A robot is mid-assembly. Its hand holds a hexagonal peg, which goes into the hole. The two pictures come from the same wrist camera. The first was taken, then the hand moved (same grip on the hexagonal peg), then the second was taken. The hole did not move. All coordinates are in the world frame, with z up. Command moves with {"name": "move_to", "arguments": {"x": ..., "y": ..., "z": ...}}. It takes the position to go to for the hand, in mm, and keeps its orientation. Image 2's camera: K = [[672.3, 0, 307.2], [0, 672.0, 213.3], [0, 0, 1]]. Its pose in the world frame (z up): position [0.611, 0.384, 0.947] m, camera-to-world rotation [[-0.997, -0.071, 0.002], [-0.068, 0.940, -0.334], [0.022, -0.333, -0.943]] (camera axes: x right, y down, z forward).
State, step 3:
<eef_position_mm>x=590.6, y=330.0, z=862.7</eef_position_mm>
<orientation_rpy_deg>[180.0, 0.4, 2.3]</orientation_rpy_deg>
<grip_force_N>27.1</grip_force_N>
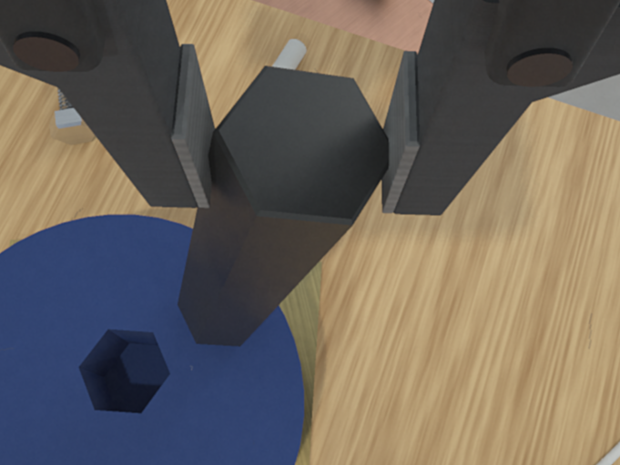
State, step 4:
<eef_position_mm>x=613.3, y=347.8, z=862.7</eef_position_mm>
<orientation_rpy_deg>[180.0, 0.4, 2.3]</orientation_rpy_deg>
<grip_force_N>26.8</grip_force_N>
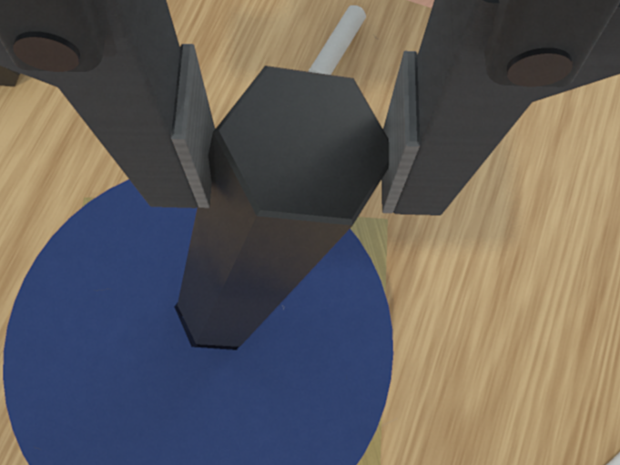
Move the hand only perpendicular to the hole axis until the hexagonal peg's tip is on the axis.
{"name": "move_to", "arguments": {"x": 614.3, "y": 347.7, "z": 862.7}}

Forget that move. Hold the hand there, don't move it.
{"name": "move_to", "arguments": {"x": 613.3, "y": 347.8, "z": 862.7}}
